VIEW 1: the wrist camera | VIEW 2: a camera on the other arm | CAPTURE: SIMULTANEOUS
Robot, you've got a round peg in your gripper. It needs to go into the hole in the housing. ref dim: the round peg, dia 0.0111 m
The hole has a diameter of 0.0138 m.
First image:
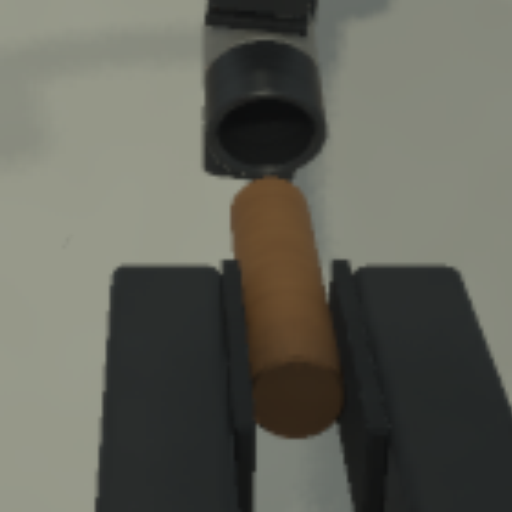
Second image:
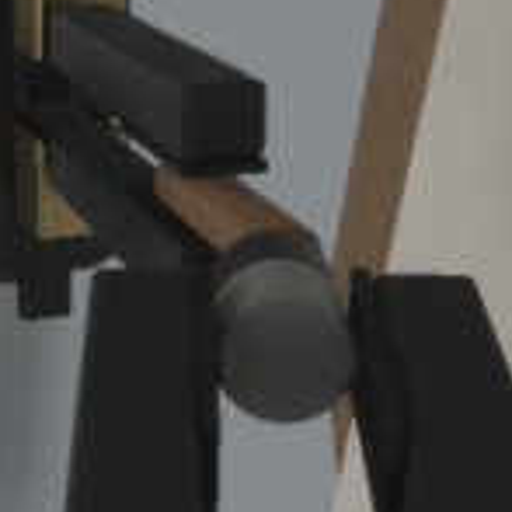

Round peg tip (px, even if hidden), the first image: [269, 211]
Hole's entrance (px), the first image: [266, 136]
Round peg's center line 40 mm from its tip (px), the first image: [293, 375]
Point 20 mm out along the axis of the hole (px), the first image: [274, 242]
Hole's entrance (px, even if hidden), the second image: [271, 288]
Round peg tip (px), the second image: [290, 261]
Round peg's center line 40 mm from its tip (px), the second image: [192, 185]
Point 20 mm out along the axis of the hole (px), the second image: [262, 241]
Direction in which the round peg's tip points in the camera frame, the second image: [0.29, 0.21, -0.93]
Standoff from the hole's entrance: 11.3 mm
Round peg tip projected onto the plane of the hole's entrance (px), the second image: [297, 289]
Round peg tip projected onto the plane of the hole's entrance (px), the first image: [264, 154]
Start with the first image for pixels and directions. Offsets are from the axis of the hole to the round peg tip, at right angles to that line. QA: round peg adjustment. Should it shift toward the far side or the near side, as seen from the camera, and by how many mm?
Near side, 3.5 mm
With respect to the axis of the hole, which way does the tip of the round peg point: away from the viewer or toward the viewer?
Away
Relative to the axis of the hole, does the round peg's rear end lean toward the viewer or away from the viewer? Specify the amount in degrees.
Toward, 20.0°
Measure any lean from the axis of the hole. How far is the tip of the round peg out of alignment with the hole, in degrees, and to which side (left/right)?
1.9 degrees, left
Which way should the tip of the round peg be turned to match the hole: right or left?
Right
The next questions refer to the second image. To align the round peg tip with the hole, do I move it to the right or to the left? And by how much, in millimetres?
Left, 3.4 mm
